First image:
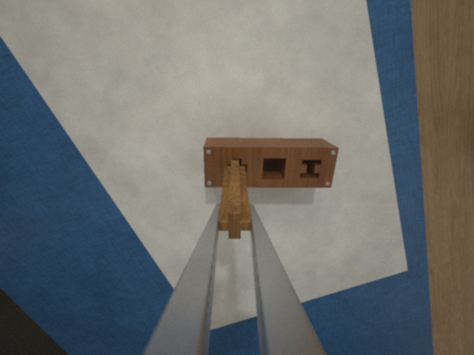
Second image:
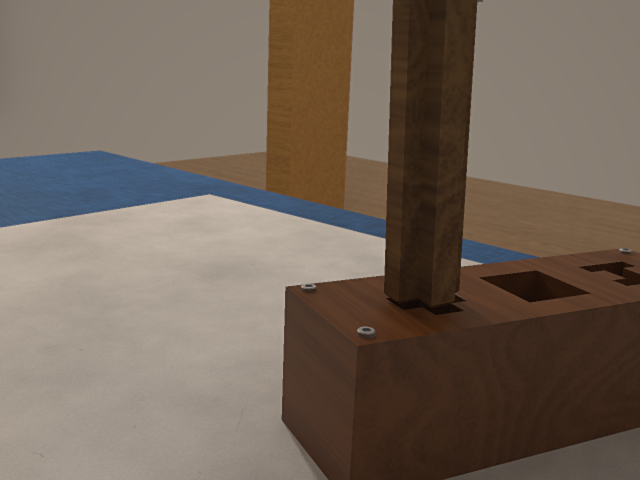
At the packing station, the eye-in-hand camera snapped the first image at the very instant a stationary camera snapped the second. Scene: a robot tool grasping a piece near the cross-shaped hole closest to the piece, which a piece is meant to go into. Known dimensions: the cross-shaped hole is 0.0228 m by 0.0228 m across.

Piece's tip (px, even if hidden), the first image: [234, 169]
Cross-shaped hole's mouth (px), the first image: [236, 168]
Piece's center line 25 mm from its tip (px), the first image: [234, 177]
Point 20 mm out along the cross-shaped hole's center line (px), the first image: [237, 175]
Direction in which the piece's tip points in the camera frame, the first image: [0.02, -0.36, 0.93]
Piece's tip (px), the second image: [421, 295]
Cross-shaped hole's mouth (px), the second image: [427, 299]
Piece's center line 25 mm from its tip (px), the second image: [425, 214]
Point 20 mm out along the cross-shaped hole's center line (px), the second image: [433, 235]
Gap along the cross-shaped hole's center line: 1.5 mm
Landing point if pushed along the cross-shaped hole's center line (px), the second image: [421, 300]
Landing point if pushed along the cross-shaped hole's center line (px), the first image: [234, 168]
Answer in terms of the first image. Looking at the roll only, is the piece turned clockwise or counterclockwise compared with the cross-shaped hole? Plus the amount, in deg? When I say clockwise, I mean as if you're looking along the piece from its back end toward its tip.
1° counterclockwise
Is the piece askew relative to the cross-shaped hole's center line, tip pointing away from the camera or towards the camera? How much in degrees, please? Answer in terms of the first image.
0°
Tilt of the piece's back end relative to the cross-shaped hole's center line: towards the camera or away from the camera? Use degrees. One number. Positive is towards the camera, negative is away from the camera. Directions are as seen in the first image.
0
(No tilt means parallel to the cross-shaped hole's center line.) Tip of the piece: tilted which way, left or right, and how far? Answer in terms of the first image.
2° to the right
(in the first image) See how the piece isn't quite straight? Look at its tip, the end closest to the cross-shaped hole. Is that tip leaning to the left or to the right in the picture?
Right
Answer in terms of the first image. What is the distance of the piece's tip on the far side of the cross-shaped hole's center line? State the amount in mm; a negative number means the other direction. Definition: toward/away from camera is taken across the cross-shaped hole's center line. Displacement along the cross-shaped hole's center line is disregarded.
-0.4
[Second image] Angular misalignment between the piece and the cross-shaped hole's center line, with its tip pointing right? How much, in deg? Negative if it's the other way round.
2
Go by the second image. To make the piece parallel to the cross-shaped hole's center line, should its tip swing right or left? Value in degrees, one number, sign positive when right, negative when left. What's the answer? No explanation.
-2
